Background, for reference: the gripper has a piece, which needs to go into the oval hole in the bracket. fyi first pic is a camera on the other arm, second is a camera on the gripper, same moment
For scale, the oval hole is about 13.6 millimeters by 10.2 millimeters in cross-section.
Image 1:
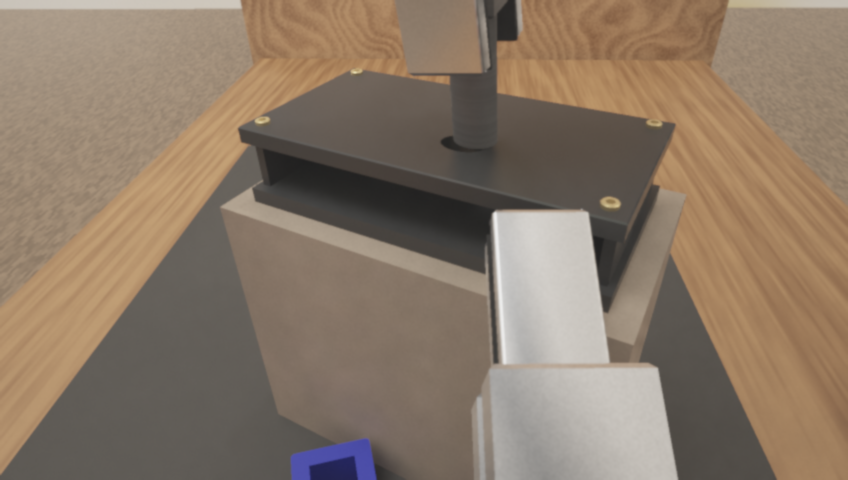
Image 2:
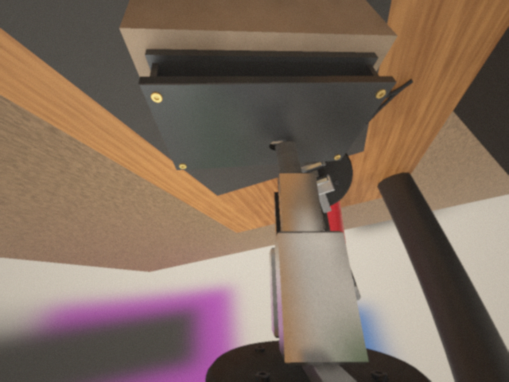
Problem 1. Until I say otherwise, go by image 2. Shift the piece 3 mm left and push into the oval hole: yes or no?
No. Tilt the piece's rear end 3 degrees right and 8 degrees to the near side, pivoting on its tip. Turn it 5 degrees clockwise, as seen from its rear end. Then make that move, and guide it straight in.

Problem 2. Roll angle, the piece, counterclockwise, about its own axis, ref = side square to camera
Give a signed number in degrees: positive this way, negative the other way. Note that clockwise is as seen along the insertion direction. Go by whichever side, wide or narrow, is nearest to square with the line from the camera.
-15

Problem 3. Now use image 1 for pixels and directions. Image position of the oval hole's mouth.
(463,143)

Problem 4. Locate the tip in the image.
(475,141)

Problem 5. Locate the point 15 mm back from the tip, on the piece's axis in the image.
(473,93)

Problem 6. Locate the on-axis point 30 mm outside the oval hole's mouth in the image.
(464,34)

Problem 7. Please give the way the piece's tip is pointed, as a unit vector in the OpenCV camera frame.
[0.08, 0.73, 0.68]

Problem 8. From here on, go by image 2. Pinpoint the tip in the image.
(285,144)

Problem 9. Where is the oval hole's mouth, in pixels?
(279,145)

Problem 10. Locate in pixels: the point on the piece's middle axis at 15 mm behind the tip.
(289,166)

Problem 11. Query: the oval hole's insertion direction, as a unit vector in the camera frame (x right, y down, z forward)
[-0.13, -0.87, 0.47]

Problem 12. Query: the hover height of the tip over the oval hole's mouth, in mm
1 mm

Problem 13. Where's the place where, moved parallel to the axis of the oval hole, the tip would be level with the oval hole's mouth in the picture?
(285,143)

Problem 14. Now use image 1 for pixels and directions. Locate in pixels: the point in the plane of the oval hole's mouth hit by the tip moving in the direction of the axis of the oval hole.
(475,144)
